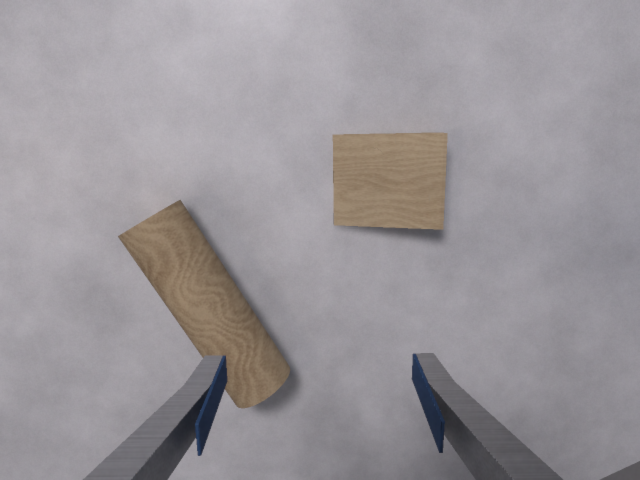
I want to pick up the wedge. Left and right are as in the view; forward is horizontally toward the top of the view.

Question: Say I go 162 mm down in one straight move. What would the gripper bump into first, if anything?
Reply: The table
